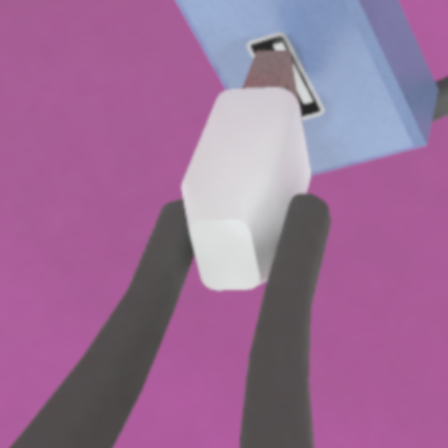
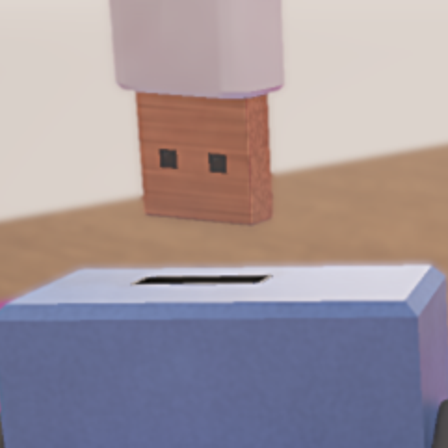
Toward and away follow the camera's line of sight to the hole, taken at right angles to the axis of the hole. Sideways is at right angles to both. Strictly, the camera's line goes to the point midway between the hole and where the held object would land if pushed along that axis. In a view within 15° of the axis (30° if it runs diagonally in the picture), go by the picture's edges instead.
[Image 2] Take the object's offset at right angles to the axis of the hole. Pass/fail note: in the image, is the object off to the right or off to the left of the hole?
Off to the right
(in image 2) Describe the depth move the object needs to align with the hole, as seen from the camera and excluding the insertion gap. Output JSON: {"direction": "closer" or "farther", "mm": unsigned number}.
{"direction": "farther", "mm": 1.7}
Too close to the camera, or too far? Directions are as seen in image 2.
Too close.
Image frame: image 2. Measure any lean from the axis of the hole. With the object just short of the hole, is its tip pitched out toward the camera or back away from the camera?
Back away from the camera
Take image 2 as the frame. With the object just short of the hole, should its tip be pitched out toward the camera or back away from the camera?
Out toward the camera
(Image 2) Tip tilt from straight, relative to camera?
4° away from the camera.
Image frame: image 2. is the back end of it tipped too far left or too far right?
right
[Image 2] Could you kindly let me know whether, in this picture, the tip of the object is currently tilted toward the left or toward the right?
The tip is tilted toward the left.
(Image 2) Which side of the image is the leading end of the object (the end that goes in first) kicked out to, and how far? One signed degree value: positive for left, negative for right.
2°
